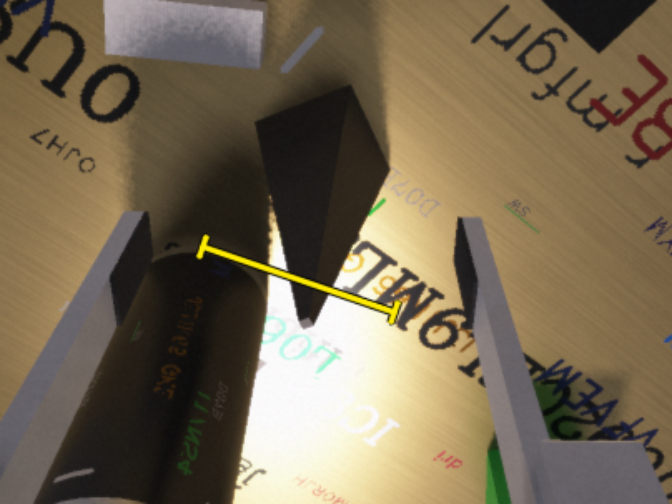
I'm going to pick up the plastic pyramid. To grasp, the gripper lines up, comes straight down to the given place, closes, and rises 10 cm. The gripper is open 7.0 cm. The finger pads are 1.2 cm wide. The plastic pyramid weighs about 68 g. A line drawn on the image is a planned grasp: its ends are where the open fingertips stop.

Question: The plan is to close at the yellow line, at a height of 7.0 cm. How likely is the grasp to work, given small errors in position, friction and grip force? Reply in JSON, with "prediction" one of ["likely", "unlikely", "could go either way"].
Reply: {"prediction": "unlikely"}
